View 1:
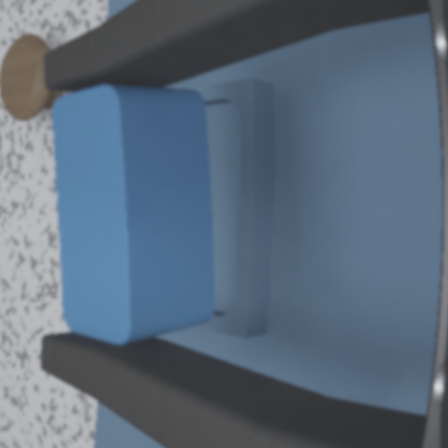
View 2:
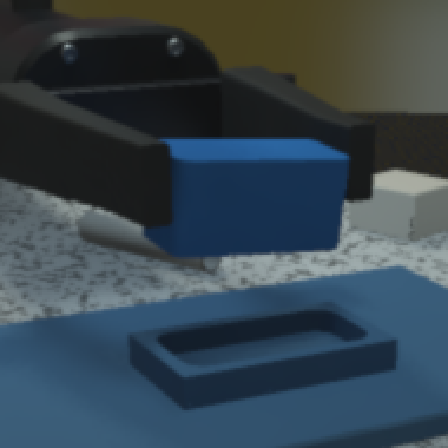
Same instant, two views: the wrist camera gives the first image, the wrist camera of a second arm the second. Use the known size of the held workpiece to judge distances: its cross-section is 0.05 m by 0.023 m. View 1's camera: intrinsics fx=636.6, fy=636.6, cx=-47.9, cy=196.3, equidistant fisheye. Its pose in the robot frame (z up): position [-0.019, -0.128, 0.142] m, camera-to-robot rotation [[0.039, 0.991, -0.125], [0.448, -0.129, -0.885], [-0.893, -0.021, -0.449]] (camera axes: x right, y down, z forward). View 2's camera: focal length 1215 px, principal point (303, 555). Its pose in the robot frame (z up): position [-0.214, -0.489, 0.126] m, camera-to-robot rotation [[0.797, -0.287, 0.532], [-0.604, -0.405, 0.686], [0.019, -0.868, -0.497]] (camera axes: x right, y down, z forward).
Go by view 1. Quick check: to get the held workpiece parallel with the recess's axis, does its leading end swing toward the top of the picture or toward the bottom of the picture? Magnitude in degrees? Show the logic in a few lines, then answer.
Leading end at (175, 207)
20 mm back along its center line: (104, 214)
If it were straight, that would be at (107, 206)
The difference has a component of 8.1 px toward the bottom of the picture
At about 4.98 px/mm, that's 8.1 / 4.98 = 1.6 mm
Its back end leans asin(1.6 / 20) = 5° that way, so its leading end points toward the top of the picture
=> 5 deg down
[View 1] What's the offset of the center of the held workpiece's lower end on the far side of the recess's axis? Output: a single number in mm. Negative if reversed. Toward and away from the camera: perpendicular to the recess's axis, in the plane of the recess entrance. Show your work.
View 1: leading end at (175, 207), recess at (199, 206)
View 2: leading end at (242, 241), recess at (263, 336)
Let g be the gap along the axis, d the offset away from view 1's camera, and s the offset downward in view 1
s ≈ 0.2 mm
In view 1 it looks 5.3 mm out along the axis: 0.66 g + 0.75 d = 5.3
In view 2 it looks 24.6 mm out along the axis: 0.94 g - 0.3 d + 0.16 s = 24.6
Solving: g = 22.2 mm, d = -12.4 mm
=> -12.4
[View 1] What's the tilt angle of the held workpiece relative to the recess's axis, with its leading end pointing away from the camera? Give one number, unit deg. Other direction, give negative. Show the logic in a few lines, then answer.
If it were straight, the held workpiece would be seen about 43° from end-on
It's seen about 46° from end-on
Its back end leans 46 - 43 = 3° further from the camera, so its leading end points nearer to the camera
=> -3
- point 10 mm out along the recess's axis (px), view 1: (172, 206)
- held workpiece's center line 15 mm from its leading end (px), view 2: (247, 184)
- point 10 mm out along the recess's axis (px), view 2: (263, 299)
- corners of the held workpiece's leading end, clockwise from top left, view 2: (137, 233), (300, 226), (344, 250), (175, 259)
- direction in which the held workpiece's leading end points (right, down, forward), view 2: [-0.11, 0.86, 0.49]
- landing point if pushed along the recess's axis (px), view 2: (242, 322)
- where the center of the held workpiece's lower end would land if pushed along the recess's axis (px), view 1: (236, 208)
